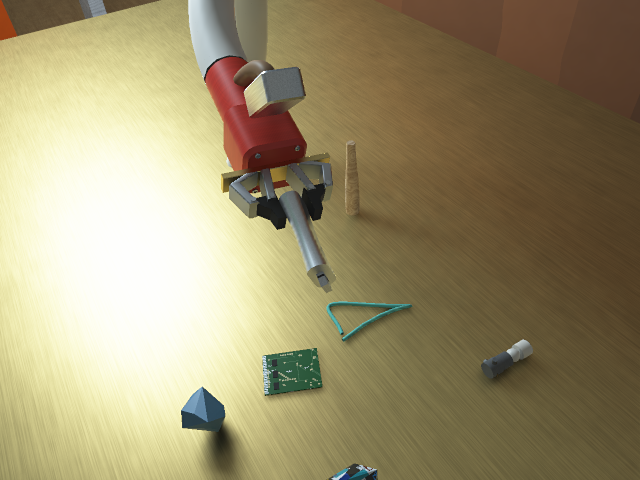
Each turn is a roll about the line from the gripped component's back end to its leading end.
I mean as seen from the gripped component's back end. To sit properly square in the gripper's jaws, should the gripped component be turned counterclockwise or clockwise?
Counterclockwise
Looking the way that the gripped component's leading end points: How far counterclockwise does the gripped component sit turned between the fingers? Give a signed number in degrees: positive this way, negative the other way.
-27
